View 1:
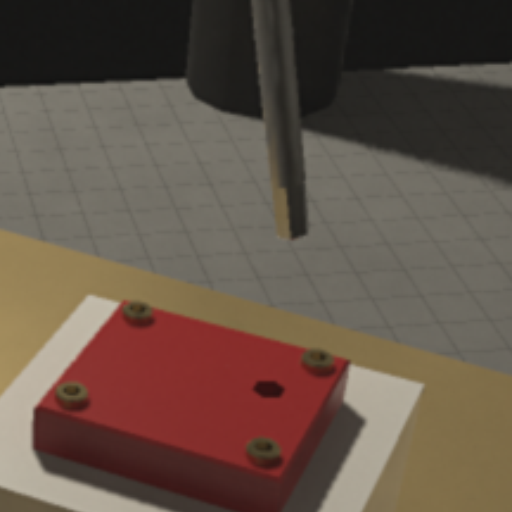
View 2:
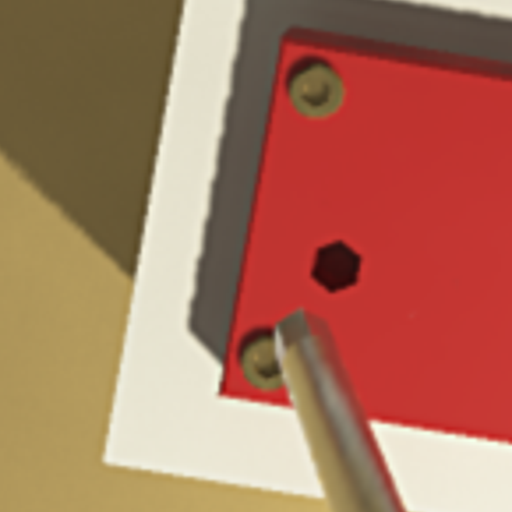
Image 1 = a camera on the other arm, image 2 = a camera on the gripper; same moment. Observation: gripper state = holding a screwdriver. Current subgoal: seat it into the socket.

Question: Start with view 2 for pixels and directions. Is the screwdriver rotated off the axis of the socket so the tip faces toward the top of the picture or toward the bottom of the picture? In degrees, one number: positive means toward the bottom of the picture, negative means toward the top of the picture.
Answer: -3.4
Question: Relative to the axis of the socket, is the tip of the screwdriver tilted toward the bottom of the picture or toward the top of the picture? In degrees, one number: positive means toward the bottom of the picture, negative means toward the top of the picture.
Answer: -3.4
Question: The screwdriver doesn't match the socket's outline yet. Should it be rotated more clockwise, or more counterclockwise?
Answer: It should be rotated more clockwise.
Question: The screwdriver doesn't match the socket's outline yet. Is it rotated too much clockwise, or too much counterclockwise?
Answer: It's rotated too much counterclockwise.
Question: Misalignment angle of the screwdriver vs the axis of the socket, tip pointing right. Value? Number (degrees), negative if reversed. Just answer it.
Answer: -13.3
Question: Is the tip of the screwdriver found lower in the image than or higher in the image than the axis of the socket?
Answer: higher
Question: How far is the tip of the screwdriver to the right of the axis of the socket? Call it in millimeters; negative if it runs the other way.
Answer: -0.3
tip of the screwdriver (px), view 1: (293,234)
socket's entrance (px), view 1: (268,389)
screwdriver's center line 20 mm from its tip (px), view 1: (282,125)
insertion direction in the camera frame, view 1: [-0.01, 0.77, 0.64]
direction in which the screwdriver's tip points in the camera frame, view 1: [0.19, 0.83, 0.53]
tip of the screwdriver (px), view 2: (300,334)
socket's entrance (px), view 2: (335,266)
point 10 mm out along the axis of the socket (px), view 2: (327,287)
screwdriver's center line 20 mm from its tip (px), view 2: (324,398)
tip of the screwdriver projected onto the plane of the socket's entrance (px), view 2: (333,260)
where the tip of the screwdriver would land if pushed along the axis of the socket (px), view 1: (269,391)
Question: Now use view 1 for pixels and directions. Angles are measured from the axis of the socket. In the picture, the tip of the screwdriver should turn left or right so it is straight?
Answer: left
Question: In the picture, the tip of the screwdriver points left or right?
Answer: right
